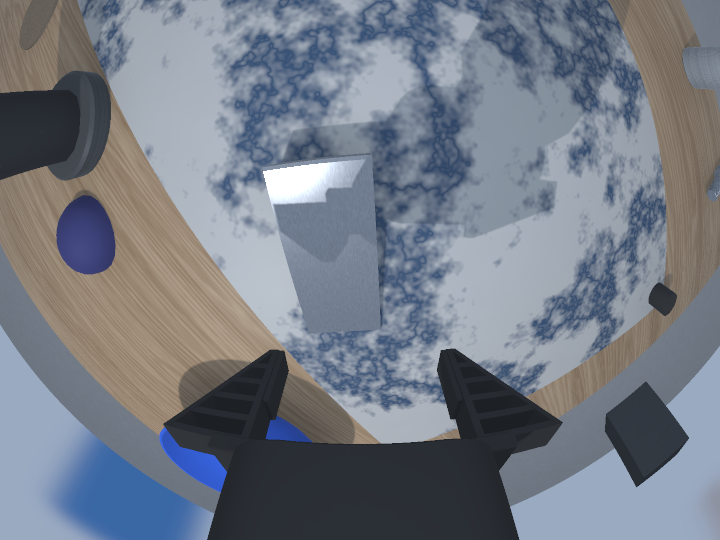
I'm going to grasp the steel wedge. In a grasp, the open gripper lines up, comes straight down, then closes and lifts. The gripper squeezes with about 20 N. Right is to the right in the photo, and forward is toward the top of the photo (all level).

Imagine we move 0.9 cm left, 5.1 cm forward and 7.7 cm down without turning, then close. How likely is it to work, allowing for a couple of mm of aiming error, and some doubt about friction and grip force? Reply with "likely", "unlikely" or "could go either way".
unlikely

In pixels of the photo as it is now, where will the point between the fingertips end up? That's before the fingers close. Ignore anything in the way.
[348, 201]

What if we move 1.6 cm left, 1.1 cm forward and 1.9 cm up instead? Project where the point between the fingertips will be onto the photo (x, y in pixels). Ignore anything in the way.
[318, 375]

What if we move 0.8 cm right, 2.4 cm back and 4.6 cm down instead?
[376, 339]

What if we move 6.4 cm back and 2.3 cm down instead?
[362, 411]

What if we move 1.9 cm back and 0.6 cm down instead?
[362, 382]
